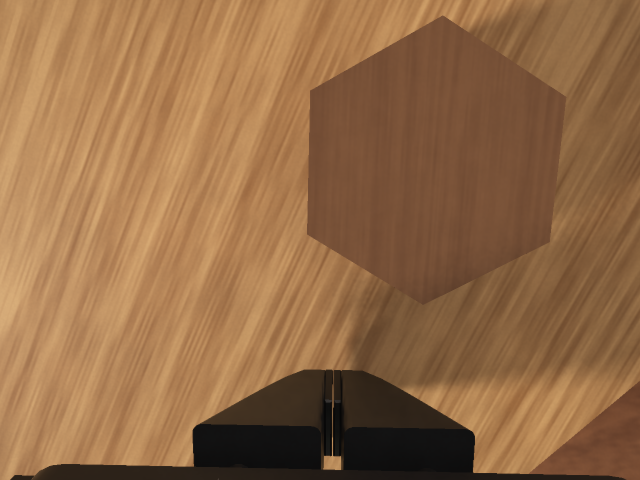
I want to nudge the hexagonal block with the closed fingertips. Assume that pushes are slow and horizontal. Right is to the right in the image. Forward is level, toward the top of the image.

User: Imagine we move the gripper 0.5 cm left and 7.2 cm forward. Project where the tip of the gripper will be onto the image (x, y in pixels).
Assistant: (313, 134)

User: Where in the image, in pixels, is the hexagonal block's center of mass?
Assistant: (416, 163)

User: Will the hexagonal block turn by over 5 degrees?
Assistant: Yes

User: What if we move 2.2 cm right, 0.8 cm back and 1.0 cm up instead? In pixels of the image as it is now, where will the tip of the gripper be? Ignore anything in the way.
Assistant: (416, 441)

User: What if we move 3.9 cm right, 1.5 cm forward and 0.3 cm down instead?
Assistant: (472, 340)

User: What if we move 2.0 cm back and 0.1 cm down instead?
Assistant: (332, 458)
